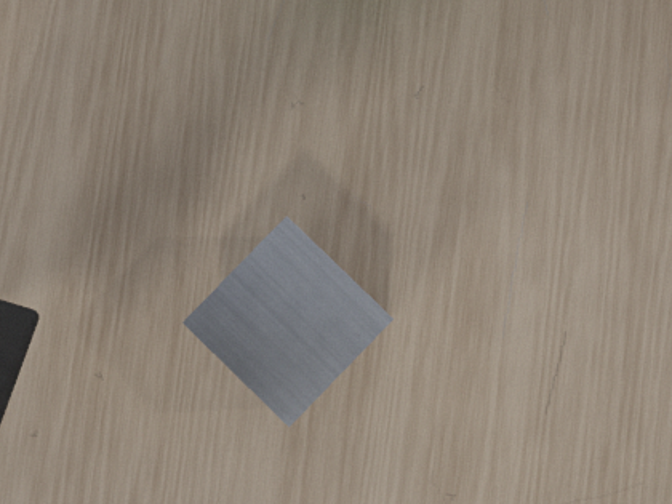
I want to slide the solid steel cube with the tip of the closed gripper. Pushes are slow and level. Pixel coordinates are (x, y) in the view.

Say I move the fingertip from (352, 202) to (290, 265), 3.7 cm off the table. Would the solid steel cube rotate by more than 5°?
Yes.
